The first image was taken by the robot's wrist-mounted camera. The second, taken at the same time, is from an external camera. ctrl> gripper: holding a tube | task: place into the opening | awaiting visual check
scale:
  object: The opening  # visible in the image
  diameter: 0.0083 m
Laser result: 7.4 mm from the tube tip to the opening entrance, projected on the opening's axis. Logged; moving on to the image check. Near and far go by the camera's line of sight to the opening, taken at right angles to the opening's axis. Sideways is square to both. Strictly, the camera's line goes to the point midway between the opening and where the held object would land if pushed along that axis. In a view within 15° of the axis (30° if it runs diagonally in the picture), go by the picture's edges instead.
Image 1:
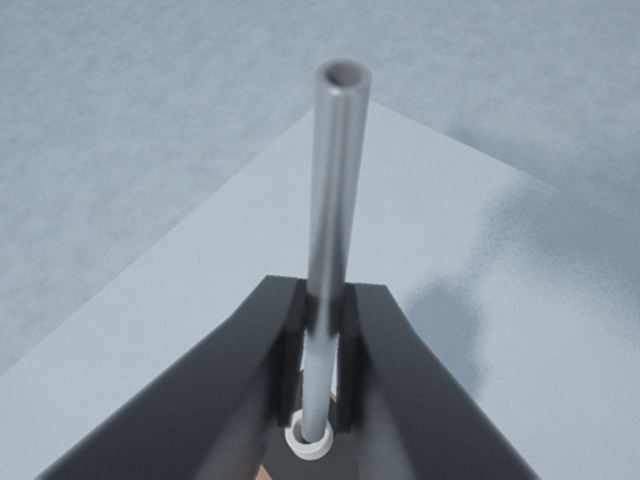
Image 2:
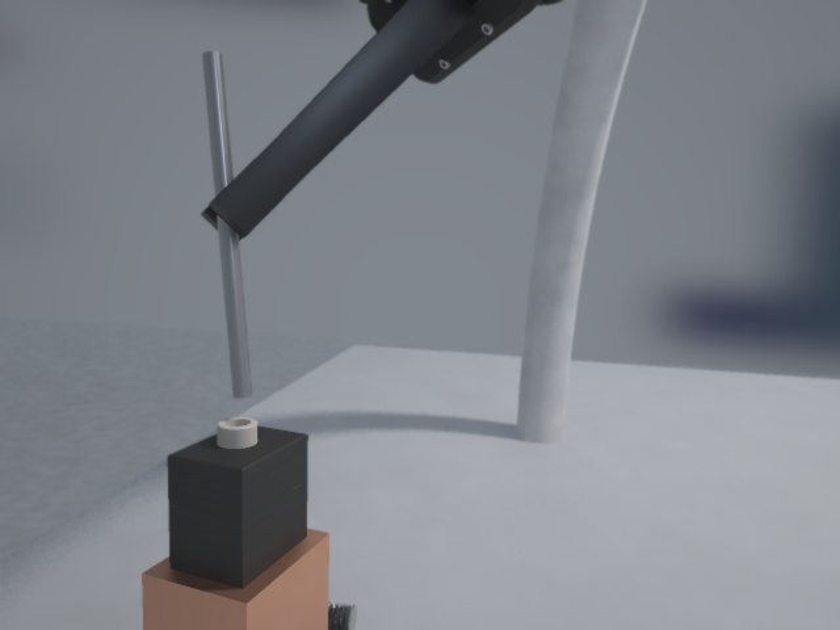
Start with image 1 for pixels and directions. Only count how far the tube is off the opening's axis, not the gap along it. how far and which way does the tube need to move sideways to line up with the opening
1.3 mm left

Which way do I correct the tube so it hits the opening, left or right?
left

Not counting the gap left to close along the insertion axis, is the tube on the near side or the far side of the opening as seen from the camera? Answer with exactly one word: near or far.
near

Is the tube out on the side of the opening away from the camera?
No
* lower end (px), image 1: (313, 430)
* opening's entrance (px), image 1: (307, 429)
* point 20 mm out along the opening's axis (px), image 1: (293, 404)
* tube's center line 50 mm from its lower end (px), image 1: (320, 344)
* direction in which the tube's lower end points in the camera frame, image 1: [-0.04, 0.61, 0.79]
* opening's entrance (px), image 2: (237, 422)
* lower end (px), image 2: (243, 397)
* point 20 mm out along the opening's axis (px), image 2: (237, 363)
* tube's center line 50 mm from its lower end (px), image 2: (229, 248)
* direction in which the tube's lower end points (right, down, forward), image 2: [0.09, 1.00, -0.02]
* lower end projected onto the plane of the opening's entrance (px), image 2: (243, 418)
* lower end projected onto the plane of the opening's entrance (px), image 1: (318, 439)

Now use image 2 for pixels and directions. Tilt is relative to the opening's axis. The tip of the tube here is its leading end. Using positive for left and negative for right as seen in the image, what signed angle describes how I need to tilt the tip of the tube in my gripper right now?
5°

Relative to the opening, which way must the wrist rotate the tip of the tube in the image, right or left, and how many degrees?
Left, 5 degrees
